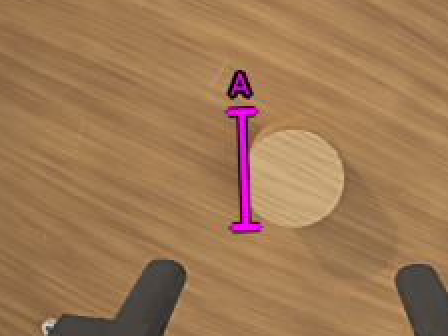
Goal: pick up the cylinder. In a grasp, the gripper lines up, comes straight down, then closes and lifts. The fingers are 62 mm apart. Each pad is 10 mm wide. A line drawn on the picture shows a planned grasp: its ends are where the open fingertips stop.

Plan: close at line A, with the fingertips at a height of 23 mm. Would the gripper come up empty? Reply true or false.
true
